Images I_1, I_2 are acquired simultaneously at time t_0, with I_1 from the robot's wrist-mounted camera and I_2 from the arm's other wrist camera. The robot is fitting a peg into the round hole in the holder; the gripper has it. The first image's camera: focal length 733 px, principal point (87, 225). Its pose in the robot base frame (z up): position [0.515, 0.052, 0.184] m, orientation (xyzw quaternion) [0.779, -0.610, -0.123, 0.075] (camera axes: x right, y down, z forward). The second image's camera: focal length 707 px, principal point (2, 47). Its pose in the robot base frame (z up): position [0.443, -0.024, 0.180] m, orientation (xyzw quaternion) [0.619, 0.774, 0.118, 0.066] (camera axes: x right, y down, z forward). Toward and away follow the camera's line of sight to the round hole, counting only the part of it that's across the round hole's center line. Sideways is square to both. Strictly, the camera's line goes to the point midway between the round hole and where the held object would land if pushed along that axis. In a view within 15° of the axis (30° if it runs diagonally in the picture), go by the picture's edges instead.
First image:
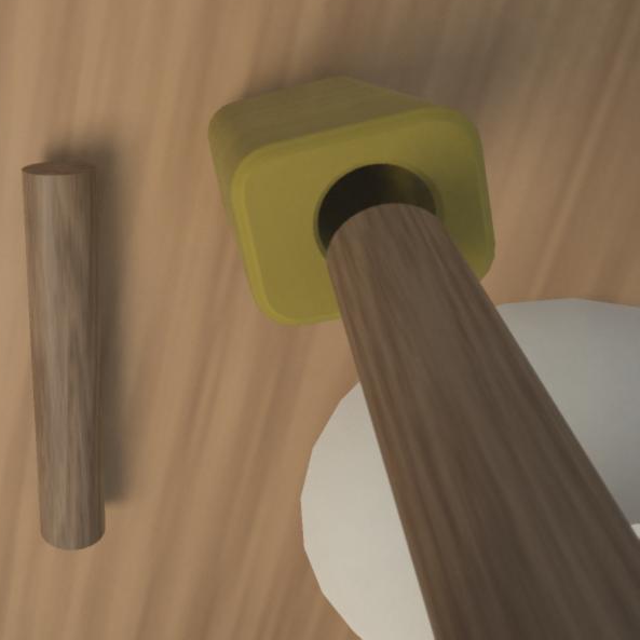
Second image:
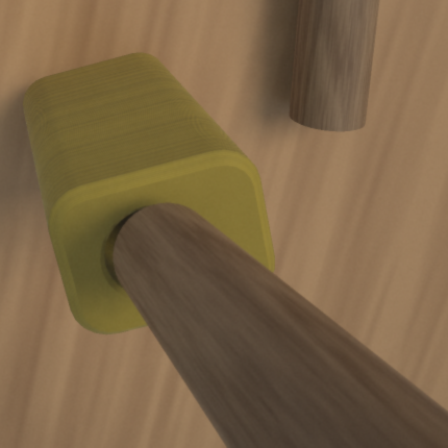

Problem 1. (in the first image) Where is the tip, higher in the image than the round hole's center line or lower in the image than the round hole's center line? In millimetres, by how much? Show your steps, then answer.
Tip at (388, 256), round hole at (377, 221)
Gap along the axis ≈ 5.5 mm
Pushed straight in, it lands at (376, 244)
Its miss has a component of 23.3 px toward the bottom of the picture
Scale that way ≈ 6.96 px/mm
Offset = 23.3 / 6.96 = 3.3 mm
=> Lower, 3.3 mm
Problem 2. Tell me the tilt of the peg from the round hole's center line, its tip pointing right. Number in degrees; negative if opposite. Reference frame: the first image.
+2
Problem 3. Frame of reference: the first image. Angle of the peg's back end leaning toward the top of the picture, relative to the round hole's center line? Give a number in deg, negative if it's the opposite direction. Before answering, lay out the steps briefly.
Tip at (388, 256)
50 mm back along its center line: (542, 604)
If it were straight, that would be at (608, 487)
The difference has a component of 133.8 px toward the bottom of the picture
At about 12.4 px/mm, that's 133.8 / 12.4 = 10.8 mm
Its back end leans asin(10.8 / 50) = 12° that way, so its tip points toward the top of the picture
=> -12
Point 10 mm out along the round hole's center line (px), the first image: (400, 242)
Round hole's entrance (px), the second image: (155, 254)
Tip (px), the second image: (165, 255)
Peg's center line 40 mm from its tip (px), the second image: (300, 404)
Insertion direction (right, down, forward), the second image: [-0.04, -0.26, 0.96]
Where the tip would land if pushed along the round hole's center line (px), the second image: (155, 235)
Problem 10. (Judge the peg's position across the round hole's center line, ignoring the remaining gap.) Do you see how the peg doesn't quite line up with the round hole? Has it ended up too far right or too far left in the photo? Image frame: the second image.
It's ended up too far right.
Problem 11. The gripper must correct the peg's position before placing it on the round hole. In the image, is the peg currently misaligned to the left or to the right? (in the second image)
To the right
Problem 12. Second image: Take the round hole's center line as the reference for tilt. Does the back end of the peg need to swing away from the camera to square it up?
Yes
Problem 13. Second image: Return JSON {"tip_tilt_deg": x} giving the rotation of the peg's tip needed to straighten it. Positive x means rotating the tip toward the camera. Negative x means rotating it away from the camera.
{"tip_tilt_deg": 10}
